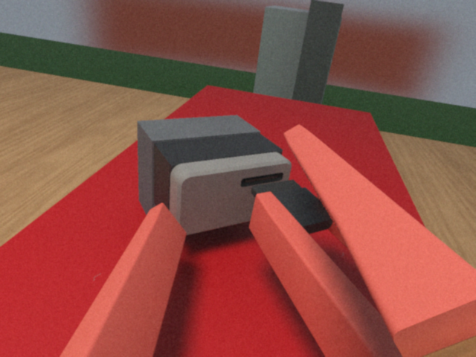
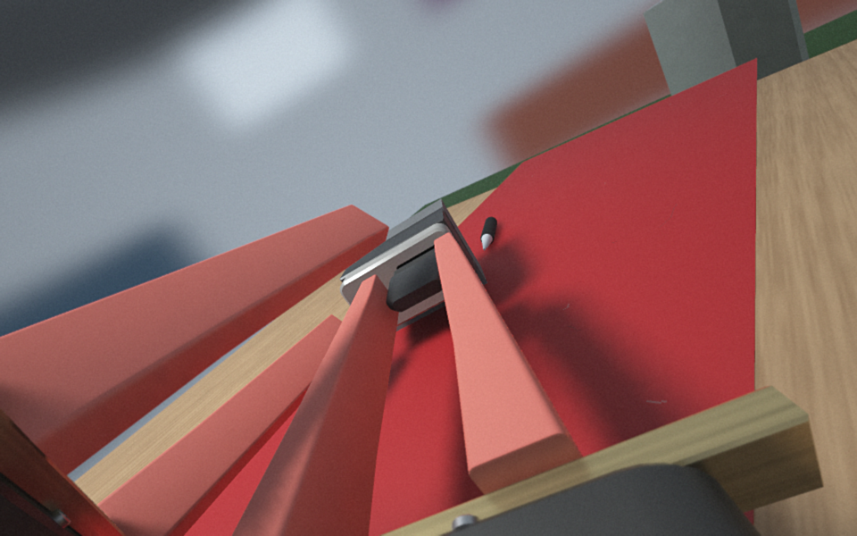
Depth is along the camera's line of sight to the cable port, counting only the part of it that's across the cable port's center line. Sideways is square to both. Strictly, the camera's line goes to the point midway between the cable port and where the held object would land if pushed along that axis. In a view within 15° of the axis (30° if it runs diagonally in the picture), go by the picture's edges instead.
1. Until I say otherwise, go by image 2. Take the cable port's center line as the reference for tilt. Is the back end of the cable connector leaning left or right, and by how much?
Right, 2°
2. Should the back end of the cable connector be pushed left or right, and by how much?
Left, 2°
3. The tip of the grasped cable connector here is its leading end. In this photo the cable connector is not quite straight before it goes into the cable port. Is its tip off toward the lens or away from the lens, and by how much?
Toward the lens, 4°
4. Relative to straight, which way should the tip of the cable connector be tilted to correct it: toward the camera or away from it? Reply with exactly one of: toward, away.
away
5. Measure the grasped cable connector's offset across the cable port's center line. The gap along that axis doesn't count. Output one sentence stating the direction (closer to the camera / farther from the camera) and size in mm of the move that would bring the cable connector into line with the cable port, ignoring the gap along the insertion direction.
Move it 1 mm farther from the camera.
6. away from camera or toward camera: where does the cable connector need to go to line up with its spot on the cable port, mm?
away from camera, 1 mm
